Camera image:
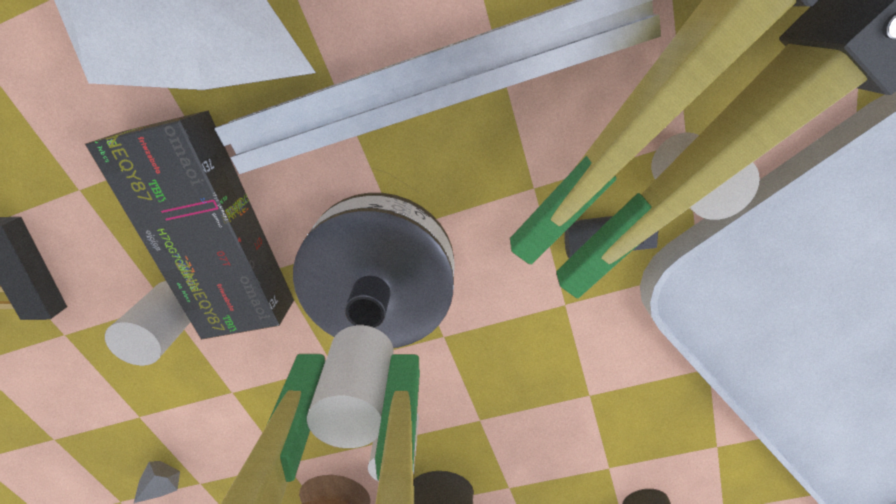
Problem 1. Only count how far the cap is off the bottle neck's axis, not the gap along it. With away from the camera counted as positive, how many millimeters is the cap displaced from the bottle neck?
7.4 mm

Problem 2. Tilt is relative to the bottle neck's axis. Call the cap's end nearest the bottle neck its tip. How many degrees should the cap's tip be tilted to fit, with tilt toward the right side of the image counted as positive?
2°

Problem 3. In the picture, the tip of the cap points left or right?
left

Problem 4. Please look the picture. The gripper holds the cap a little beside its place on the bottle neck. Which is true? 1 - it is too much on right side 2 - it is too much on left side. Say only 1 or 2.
1
